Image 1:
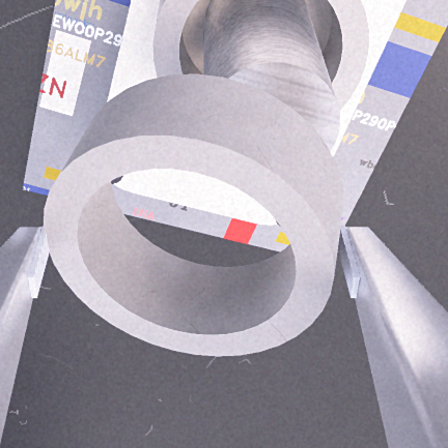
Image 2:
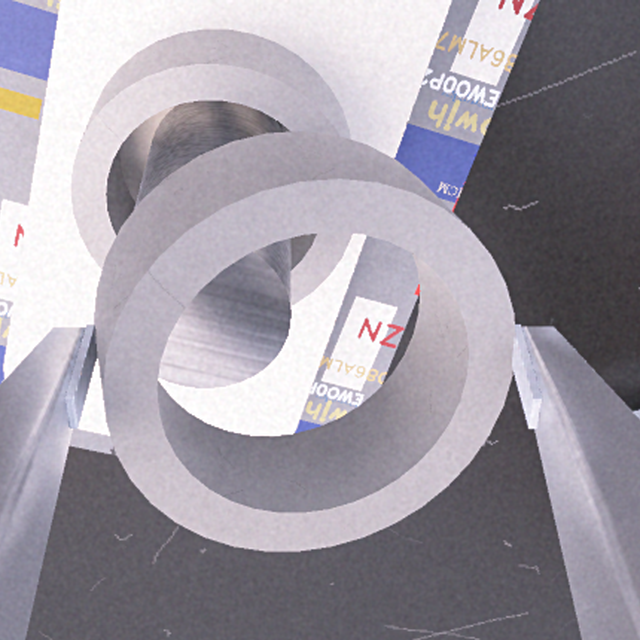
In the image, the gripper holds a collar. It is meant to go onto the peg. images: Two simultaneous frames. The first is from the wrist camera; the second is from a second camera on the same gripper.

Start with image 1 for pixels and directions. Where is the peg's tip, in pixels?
(271, 127)

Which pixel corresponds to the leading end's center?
(207, 193)

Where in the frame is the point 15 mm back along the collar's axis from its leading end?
(187, 249)

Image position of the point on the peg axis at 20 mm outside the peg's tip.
(280, 185)

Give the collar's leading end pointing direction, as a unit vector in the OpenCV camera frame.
[0.23, -0.67, 0.71]

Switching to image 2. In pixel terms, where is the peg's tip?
(201, 316)

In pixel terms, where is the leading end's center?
(284, 315)

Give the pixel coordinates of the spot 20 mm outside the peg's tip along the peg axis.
(190, 403)

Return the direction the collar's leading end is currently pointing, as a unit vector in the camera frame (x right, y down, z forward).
[-0.23, -0.47, 0.85]

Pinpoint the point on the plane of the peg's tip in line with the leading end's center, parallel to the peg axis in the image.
(284, 270)

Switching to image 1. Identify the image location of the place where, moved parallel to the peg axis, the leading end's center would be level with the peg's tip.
(207, 160)

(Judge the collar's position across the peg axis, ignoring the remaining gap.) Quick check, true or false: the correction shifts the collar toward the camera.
True

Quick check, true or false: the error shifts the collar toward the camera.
False

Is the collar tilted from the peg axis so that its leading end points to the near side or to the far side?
near side

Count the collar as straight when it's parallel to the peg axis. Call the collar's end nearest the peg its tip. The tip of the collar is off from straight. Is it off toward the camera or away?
toward

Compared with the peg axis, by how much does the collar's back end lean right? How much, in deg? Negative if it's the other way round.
-13

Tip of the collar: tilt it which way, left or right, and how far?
13° to the left
